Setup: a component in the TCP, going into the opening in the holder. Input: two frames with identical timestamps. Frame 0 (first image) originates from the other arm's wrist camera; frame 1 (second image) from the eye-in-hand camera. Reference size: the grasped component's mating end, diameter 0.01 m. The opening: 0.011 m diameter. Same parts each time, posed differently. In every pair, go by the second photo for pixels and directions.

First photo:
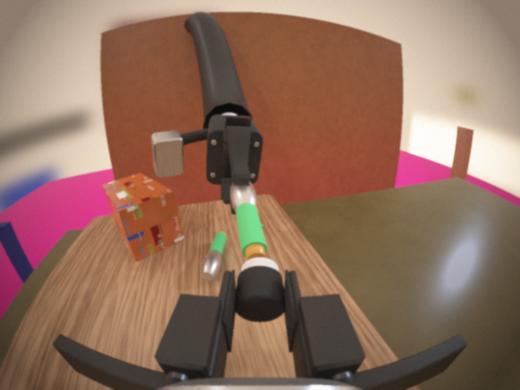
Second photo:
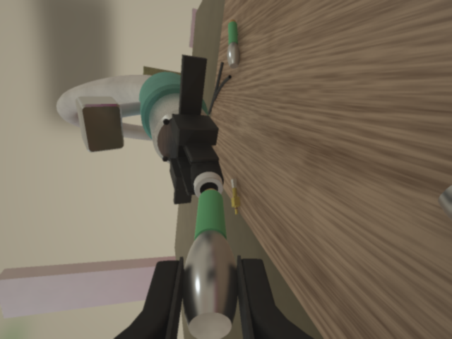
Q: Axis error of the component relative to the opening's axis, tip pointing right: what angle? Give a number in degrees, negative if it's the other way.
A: 5
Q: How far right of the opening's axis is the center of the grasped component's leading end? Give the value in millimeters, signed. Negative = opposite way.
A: 0.4
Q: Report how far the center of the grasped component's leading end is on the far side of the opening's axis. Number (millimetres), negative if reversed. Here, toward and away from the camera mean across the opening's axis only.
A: -1.8
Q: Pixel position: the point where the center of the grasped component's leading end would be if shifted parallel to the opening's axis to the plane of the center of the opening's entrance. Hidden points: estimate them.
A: (209, 187)
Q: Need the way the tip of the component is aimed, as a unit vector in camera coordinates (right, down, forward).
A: [-0.06, -0.37, 0.93]
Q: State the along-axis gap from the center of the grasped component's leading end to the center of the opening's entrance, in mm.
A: 8.3 mm

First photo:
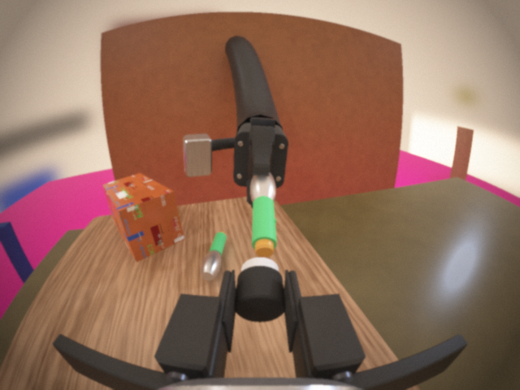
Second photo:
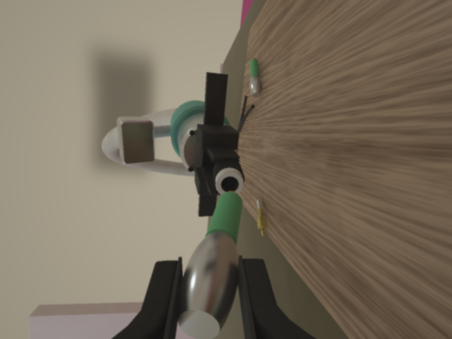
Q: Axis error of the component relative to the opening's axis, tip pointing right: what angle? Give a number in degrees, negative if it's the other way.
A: 11
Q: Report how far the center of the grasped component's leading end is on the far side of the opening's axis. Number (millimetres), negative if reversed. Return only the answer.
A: 2.4
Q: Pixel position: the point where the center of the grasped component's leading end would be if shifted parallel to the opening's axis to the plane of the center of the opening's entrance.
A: (229, 188)
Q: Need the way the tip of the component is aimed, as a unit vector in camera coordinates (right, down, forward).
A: [0.15, -0.35, 0.93]
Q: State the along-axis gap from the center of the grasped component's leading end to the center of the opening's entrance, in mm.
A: 13.3 mm

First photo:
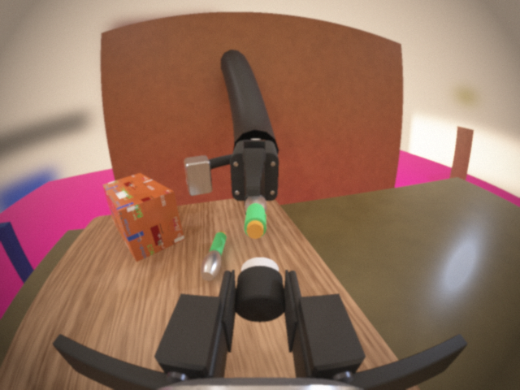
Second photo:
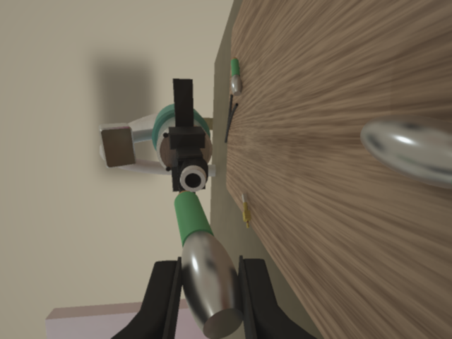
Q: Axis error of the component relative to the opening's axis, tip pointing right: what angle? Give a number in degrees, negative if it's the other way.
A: -14
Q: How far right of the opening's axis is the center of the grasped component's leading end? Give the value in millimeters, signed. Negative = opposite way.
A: -2.7
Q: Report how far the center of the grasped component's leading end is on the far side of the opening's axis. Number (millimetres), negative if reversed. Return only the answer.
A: -2.4
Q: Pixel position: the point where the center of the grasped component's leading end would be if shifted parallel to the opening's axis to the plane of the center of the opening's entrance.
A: (189, 176)
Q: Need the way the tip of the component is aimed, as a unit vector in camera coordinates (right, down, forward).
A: [-0.31, -0.36, 0.88]
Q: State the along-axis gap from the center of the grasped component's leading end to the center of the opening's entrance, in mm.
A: 29.4 mm
